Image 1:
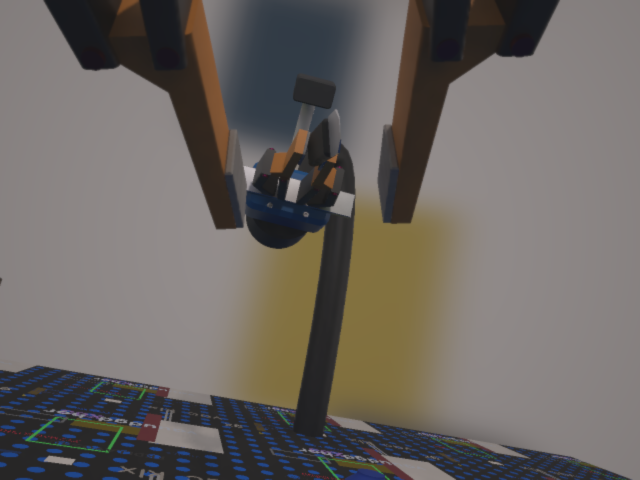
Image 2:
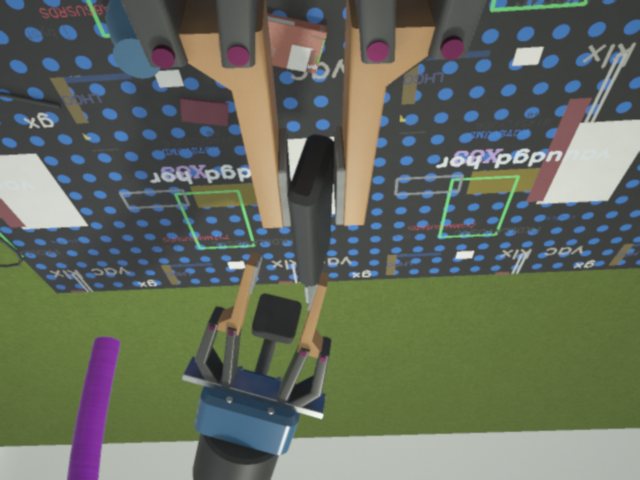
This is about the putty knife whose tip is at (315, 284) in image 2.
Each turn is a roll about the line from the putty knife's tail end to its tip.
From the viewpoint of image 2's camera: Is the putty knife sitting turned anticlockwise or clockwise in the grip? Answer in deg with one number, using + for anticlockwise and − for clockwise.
-18
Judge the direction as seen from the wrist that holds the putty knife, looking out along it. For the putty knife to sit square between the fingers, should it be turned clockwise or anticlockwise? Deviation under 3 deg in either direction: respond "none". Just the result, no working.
Anticlockwise
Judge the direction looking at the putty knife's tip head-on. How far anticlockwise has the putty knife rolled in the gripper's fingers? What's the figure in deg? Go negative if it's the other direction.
18
